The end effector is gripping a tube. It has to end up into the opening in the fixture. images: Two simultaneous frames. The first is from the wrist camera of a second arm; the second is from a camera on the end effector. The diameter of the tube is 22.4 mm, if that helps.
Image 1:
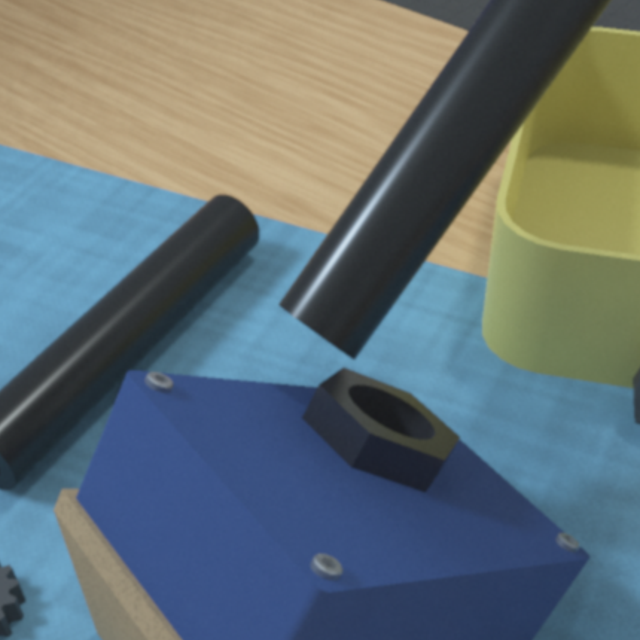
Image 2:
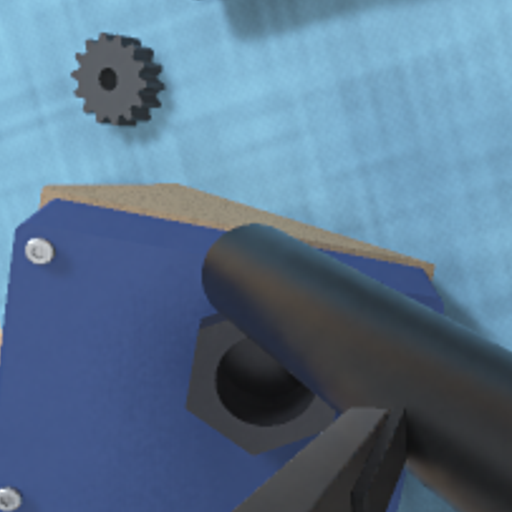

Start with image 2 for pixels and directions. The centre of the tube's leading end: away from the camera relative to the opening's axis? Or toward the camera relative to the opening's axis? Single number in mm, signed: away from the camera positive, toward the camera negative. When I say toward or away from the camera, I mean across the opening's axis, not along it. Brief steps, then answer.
Image 2: tip at (254, 274), opening at (267, 380)
Image 1: tip at (316, 332), opening at (392, 411)
Let g be the gap along the axis, d the offset away from image 2's camera, and s the offset to the right in image 2
s ≈ -4.2 mm
In image 2 it looks -23.1 mm out along the axis: 0.33 g + 0.94 d + 0.02 s = -23.1
In image 1 it looks 7.7 mm out along the axis: 0.94 g - 0.16 d + 0.29 s = 7.7
Solving: g = 5.0 mm, d = -26.2 mm
=> -26.2

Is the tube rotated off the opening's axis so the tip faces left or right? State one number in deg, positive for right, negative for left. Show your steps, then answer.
Tip at (254, 274)
50 mm back along its center line: (342, 333)
If it were straight, that would be at (247, 342)
The difference has a component of 94.4 px right
At about 5.94 px/mm, that's 94.4 / 5.94 = 15.9 mm
Its back end leans asin(15.9 / 50) = 19° that way, so its tip points left
=> -19

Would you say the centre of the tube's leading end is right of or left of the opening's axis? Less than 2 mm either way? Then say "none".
left
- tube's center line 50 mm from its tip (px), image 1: (441, 155)
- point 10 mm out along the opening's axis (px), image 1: (412, 375)
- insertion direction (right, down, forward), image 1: [-0.45, 0.79, 0.42]
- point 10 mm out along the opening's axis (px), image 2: (266, 395)
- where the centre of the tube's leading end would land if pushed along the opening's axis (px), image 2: (255, 269)
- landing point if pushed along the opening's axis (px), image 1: (308, 350)
